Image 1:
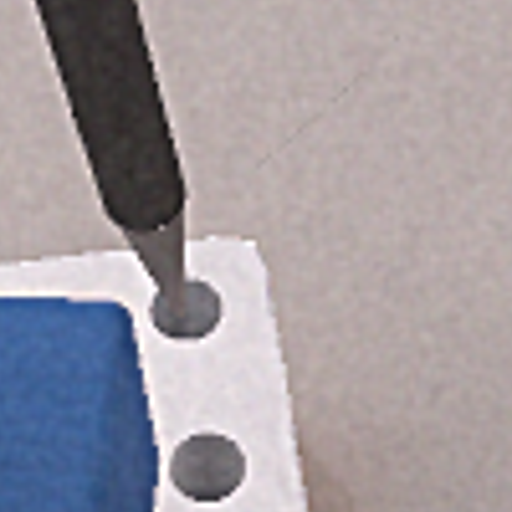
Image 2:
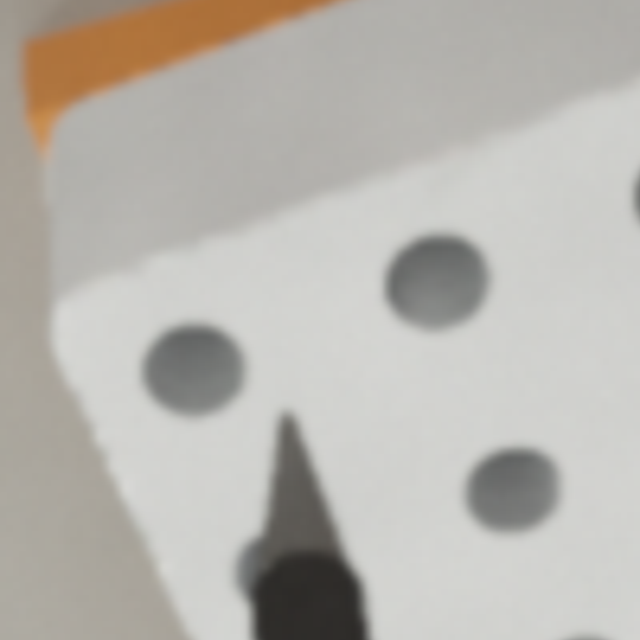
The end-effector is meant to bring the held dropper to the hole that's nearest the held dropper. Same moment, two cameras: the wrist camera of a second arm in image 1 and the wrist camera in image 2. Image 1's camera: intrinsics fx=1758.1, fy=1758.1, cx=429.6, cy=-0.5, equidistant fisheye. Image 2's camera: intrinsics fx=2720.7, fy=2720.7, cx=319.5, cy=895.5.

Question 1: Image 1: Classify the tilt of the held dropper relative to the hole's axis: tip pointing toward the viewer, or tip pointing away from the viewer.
toward
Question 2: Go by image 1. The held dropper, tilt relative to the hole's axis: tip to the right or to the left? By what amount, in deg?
5° right
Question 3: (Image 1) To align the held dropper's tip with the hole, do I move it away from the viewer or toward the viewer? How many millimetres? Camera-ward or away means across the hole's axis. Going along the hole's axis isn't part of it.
7.1 mm away
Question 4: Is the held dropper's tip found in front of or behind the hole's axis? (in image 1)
in front
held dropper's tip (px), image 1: (180, 311)
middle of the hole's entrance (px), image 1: (186, 309)
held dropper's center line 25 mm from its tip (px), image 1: (140, 182)
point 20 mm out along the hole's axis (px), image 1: (172, 218)
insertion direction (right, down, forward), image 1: [-0.04, 0.65, 0.76]
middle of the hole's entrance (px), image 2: (194, 371)
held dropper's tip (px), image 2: (287, 418)
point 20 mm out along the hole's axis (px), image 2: (206, 499)
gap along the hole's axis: 11.6 mm
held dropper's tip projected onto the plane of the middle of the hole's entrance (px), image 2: (277, 347)
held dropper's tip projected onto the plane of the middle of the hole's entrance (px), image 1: (188, 361)
